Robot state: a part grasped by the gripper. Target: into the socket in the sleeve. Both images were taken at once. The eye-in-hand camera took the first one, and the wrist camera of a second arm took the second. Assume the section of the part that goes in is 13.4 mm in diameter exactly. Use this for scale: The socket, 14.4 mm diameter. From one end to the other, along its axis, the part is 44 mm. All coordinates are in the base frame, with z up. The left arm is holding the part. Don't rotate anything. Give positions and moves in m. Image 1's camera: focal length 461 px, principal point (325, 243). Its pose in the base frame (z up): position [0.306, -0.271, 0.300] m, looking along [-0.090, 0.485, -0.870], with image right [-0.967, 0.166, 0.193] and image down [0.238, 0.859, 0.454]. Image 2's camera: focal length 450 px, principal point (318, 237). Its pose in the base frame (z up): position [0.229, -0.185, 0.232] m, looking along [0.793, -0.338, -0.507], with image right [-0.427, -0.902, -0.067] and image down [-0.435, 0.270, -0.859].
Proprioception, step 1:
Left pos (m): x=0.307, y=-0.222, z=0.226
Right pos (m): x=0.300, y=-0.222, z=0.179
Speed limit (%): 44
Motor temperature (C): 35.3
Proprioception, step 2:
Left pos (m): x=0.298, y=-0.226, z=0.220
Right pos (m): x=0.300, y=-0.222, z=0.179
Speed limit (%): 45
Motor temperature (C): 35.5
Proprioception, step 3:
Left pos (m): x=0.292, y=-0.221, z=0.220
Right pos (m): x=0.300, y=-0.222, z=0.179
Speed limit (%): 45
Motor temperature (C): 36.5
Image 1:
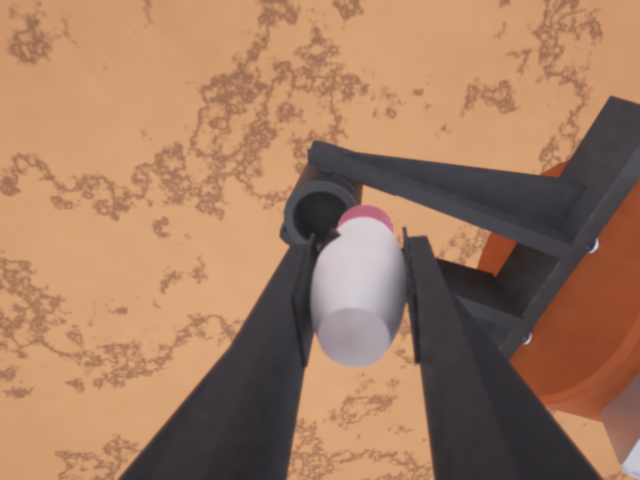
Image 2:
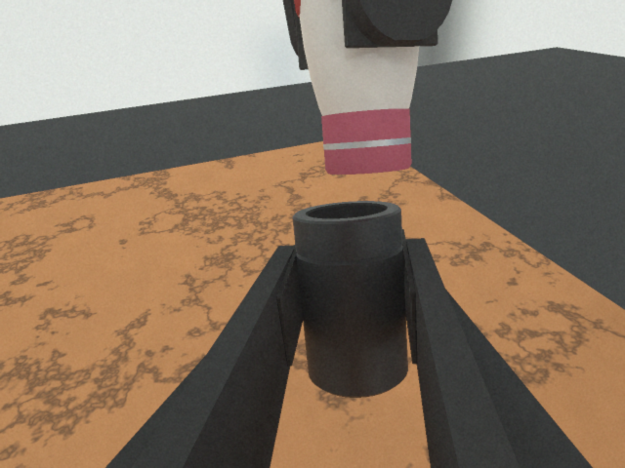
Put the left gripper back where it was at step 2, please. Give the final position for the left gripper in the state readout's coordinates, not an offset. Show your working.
Now at x=0.292, y=-0.221, z=0.220
Move by x=0.006, y=-0.005, z=0.000
x: 0.292 + 0.006 = 0.298
y: -0.221 - 0.005 = -0.226
z: 0.220 + 0.000 = 0.220
Final answer: x=0.298, y=-0.226, z=0.220
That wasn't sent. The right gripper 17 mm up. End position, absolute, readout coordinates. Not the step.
x=0.300, y=-0.222, z=0.196
